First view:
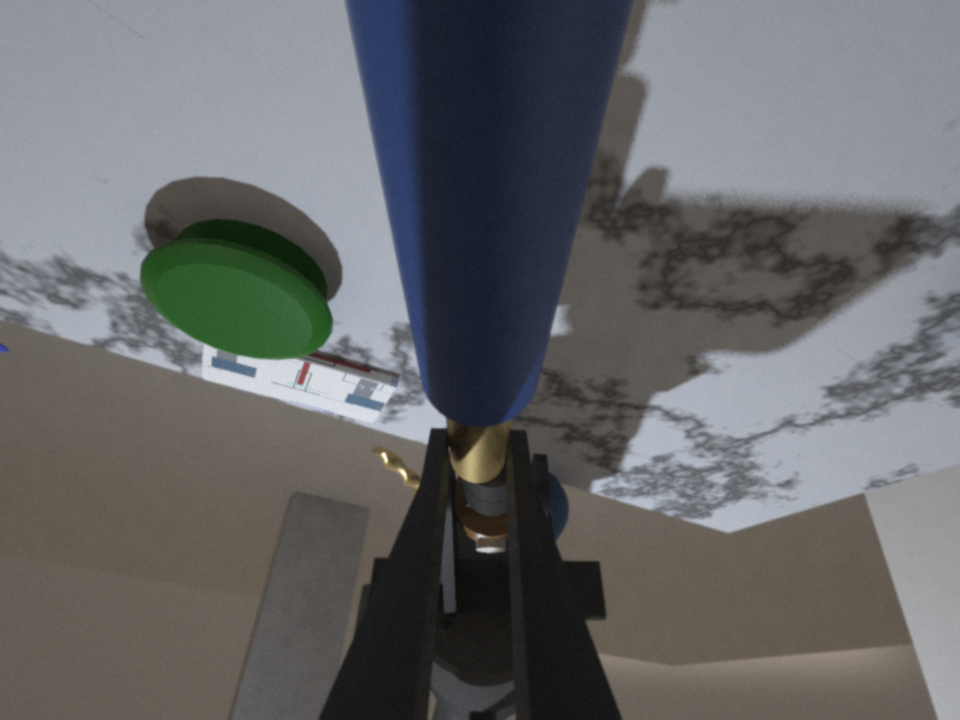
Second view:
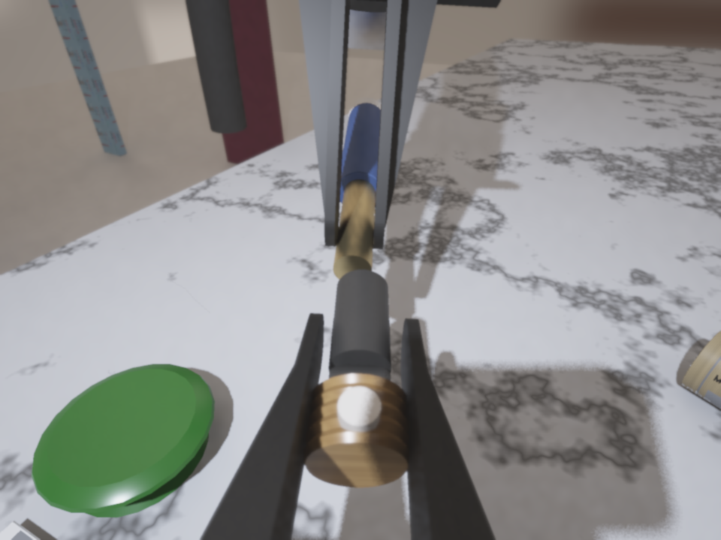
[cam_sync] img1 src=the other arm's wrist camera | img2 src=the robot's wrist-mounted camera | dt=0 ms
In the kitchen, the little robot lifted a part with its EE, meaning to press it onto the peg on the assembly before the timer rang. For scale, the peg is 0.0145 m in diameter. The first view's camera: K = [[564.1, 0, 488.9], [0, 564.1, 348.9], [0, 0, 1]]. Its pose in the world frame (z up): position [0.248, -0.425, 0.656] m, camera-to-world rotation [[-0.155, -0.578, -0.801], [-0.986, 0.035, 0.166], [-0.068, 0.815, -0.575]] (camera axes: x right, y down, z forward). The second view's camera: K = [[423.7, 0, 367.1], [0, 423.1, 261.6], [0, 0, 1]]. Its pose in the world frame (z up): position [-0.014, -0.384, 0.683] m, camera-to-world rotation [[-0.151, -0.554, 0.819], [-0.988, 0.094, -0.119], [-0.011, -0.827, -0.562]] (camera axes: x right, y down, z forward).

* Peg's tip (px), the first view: (477, 455)
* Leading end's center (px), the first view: (492, 454)
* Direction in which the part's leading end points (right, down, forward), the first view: [0.00, -0.48, -0.88]
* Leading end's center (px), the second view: (362, 288)
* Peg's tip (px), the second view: (352, 270)
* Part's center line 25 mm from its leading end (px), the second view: (360, 343)
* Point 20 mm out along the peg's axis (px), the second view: (348, 311)
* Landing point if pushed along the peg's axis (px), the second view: (363, 275)
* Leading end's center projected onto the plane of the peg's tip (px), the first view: (493, 446)
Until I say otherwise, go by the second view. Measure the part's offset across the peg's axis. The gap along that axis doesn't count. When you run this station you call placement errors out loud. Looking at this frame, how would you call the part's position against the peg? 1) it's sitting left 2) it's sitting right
2
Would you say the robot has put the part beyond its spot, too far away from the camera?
Yes
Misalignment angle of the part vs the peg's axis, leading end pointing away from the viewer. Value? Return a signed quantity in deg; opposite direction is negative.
1
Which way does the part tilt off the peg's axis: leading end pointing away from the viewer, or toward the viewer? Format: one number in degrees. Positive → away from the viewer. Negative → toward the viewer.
1
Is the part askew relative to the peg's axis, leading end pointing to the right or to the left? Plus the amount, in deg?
1 degree left
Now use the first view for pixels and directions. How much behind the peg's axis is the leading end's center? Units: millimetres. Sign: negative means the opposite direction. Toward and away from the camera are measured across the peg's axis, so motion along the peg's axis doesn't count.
3
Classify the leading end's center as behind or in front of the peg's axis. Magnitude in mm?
3 mm behind
